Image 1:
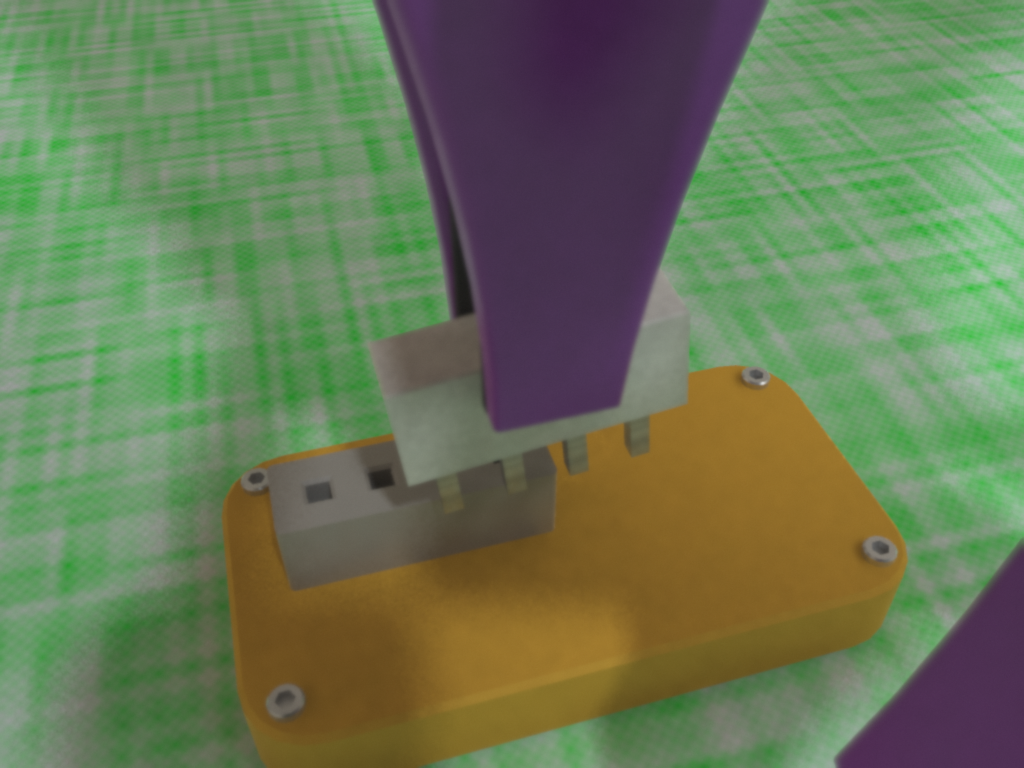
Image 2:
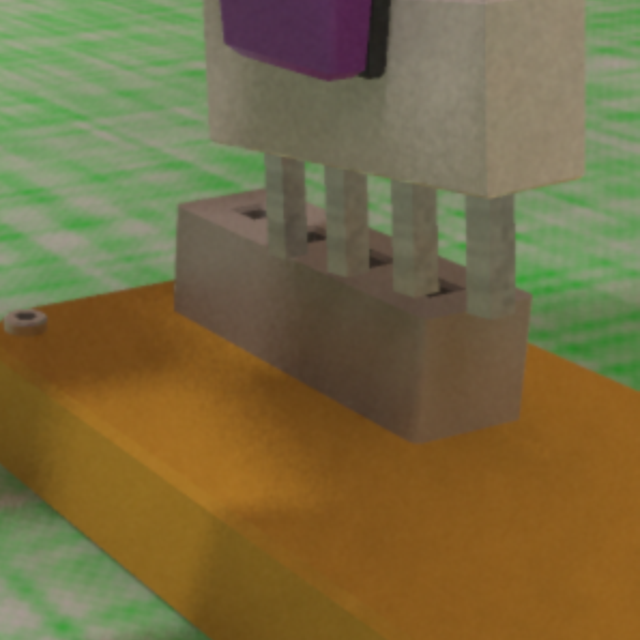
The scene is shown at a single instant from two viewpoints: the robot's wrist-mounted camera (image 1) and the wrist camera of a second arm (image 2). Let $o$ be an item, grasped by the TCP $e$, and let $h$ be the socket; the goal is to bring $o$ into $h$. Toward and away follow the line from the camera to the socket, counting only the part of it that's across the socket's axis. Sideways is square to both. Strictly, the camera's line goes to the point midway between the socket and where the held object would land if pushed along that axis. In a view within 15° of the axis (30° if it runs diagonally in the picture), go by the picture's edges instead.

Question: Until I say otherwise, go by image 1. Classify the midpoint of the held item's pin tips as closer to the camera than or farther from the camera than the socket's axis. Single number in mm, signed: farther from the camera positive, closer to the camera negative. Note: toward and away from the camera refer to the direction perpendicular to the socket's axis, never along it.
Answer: -4.7
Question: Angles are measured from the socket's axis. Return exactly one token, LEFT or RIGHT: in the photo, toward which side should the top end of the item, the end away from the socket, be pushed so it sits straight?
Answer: RIGHT
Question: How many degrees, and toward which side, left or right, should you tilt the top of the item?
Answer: 6 degrees, right
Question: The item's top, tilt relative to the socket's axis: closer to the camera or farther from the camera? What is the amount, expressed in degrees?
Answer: 3° closer
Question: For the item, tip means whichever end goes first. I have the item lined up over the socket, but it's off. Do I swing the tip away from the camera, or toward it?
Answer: Toward the camera.
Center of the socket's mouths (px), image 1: (411, 469)
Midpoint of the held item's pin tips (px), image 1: (545, 475)
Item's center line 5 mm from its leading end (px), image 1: (542, 449)
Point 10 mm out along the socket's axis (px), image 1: (405, 413)
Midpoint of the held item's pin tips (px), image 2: (381, 281)
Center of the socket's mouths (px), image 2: (339, 246)
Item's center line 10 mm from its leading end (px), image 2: (378, 164)
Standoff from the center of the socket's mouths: 3.0 mm
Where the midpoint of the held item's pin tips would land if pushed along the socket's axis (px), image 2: (379, 315)
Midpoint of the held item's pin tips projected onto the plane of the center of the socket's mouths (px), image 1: (545, 491)
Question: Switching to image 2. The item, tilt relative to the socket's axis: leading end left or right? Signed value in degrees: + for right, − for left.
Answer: 5
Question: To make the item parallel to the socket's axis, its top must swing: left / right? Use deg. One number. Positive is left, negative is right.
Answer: -5
